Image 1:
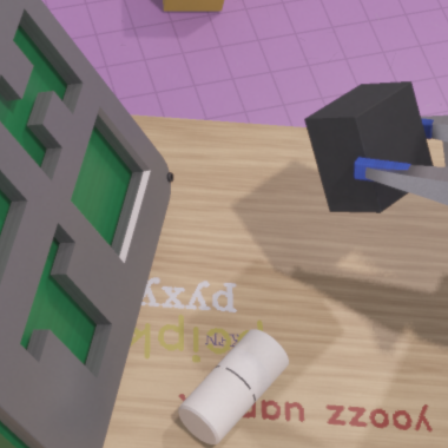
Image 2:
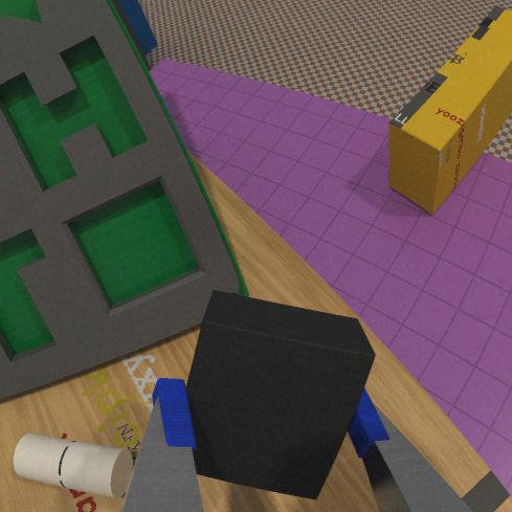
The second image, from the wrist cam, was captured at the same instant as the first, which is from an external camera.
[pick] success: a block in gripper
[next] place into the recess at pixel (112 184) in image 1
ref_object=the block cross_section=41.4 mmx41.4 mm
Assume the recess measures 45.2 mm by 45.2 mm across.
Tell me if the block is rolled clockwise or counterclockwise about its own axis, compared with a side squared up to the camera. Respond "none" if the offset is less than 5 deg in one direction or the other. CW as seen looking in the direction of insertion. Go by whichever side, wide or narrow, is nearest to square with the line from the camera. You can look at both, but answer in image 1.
Counterclockwise
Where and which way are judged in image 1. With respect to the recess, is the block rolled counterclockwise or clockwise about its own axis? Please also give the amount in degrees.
34 deg clockwise
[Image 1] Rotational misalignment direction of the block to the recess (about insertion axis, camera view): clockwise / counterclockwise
clockwise
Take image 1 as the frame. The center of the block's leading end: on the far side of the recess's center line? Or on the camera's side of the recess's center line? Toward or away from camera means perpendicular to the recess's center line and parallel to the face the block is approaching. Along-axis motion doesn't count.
Far side
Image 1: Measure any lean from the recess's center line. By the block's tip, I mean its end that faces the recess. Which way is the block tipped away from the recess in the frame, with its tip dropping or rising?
rising
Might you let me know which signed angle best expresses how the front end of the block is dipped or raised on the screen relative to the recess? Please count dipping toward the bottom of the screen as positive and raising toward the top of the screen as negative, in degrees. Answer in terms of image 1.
-3°
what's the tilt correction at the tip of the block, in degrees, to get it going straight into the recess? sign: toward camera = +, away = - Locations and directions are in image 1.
+15°
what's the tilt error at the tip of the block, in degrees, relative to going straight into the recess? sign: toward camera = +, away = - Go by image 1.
-15°
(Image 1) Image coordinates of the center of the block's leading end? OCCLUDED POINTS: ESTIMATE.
(344, 147)
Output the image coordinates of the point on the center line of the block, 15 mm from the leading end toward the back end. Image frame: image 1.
(374, 146)
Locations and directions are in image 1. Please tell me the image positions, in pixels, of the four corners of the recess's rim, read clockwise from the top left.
(100, 112), (147, 171), (123, 256), (73, 199)
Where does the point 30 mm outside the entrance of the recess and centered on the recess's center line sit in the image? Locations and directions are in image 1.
(172, 180)
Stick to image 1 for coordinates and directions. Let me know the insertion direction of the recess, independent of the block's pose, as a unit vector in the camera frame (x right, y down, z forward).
[-0.81, 0.10, 0.58]
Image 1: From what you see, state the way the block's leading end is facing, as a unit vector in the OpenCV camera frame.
[-0.64, 0.05, 0.77]
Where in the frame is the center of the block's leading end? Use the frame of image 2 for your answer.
(267, 372)
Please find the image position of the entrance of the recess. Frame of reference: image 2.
(134, 249)
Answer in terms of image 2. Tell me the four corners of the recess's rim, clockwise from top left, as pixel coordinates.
(66, 225), (160, 181), (201, 272), (110, 311)
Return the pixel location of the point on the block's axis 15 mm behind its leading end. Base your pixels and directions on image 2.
(266, 397)
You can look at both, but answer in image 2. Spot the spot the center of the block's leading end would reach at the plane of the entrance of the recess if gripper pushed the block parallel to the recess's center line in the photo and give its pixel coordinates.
(217, 270)
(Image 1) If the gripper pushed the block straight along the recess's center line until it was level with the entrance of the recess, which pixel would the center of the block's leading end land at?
(153, 161)
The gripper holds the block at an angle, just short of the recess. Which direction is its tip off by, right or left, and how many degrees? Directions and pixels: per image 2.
Right, 12 degrees
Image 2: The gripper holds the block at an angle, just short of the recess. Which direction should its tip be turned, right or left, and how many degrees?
Left, 12 degrees
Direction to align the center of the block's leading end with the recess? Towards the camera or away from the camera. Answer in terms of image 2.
Towards
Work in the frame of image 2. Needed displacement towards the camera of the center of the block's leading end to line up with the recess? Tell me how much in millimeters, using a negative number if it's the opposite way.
21
